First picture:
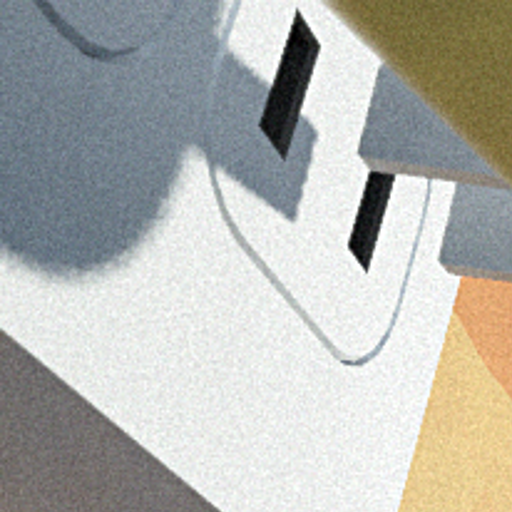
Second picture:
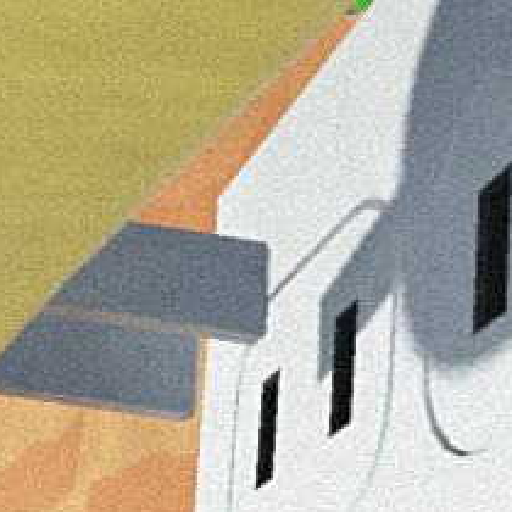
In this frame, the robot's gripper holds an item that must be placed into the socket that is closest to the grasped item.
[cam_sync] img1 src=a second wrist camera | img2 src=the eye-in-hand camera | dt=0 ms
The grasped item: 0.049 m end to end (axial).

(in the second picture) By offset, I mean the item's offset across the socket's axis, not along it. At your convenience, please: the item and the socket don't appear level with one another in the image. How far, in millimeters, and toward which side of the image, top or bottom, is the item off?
Toward the top, 3 mm
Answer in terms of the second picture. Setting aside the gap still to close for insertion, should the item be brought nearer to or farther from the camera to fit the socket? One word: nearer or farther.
farther
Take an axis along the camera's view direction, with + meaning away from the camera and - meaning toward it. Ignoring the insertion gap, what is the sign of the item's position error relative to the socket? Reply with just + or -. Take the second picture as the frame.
-
